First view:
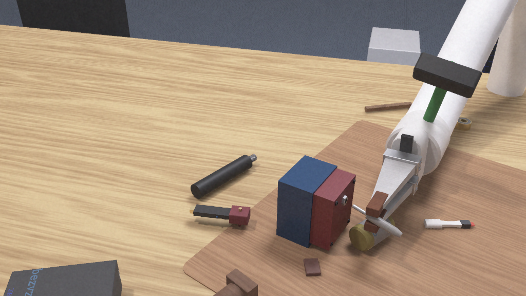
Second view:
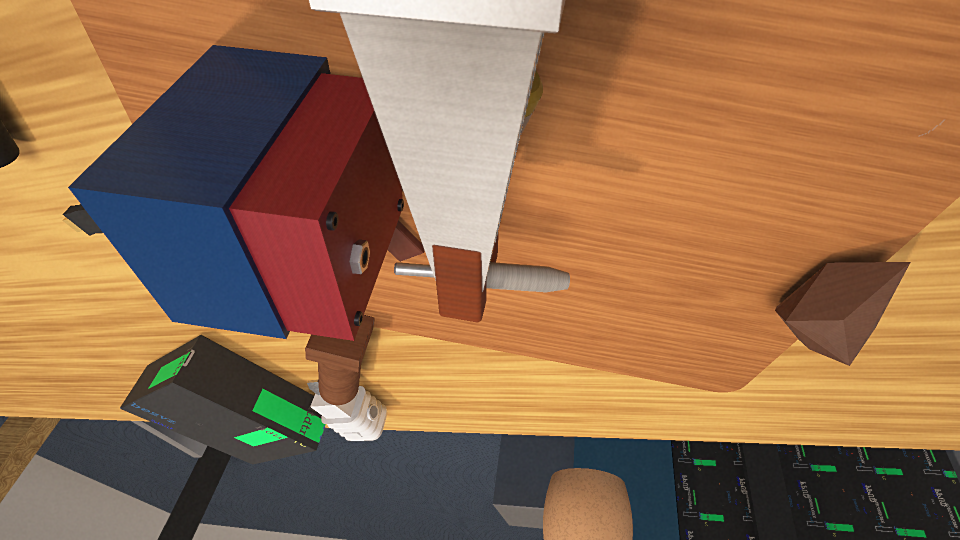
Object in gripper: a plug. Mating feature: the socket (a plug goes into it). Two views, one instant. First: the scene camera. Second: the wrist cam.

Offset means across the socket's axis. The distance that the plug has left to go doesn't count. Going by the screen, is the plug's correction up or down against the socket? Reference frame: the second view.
The correction is up on the screen.
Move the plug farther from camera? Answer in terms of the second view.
No
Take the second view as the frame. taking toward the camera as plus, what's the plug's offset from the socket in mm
-2.5 mm
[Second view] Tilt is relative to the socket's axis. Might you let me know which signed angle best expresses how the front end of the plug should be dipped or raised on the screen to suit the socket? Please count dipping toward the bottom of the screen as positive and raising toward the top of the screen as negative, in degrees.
-4°
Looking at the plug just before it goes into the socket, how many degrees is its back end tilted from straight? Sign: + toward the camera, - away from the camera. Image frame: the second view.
-11°
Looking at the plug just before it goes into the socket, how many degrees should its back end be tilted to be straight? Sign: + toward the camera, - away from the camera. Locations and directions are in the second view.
+11°
